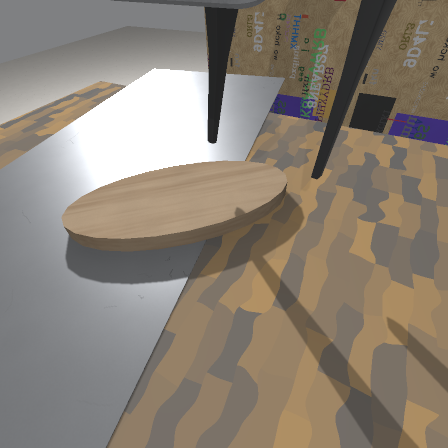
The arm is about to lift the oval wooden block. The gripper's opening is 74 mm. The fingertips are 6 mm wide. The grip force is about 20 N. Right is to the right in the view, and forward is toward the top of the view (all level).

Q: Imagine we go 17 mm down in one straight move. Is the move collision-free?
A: Yes.
